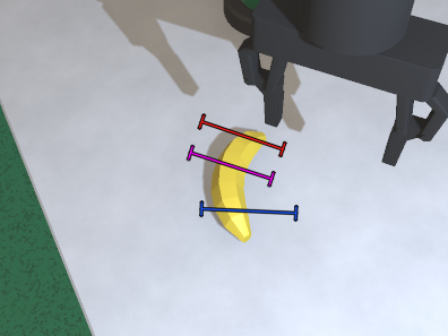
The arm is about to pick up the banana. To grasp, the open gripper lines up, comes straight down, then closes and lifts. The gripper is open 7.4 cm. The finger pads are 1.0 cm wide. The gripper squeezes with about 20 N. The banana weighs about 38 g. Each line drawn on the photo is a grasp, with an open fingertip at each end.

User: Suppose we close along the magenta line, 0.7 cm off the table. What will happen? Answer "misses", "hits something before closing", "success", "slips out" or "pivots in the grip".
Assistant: success
